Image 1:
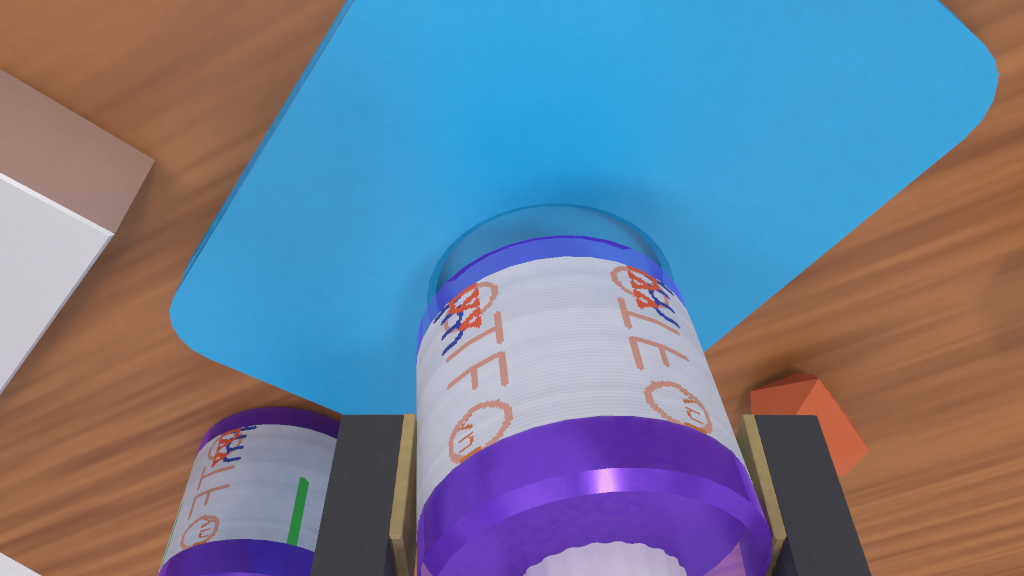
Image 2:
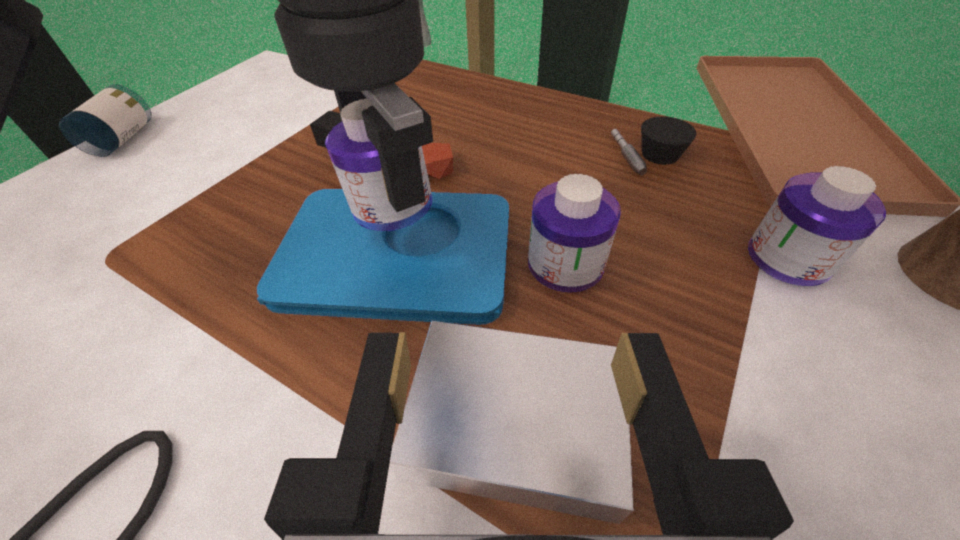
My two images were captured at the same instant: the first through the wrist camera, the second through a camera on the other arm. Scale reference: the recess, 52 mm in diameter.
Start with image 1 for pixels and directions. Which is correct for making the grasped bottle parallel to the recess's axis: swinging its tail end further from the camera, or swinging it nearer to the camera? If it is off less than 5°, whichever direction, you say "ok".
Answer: ok
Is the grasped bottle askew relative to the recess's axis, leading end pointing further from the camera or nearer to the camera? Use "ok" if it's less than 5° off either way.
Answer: ok
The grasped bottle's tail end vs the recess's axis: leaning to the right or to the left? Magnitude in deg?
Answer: 4° right
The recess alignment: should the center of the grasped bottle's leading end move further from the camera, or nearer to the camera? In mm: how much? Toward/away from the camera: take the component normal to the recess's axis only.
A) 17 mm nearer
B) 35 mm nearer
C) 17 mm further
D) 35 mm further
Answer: C
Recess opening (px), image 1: (550, 304)
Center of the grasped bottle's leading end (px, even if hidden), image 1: (551, 338)
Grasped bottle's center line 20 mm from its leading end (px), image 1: (566, 418)
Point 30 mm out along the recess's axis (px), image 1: (558, 405)
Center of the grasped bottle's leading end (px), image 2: (393, 207)
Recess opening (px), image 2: (421, 227)
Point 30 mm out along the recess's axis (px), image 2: (415, 193)
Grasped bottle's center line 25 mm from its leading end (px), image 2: (383, 173)
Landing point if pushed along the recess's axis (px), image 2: (400, 238)
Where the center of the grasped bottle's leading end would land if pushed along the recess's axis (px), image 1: (544, 246)
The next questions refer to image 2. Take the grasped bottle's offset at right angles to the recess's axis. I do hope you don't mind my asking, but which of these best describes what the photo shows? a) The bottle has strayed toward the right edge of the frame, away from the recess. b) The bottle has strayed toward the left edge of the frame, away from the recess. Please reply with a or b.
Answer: b
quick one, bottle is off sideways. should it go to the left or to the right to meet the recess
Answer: to the right
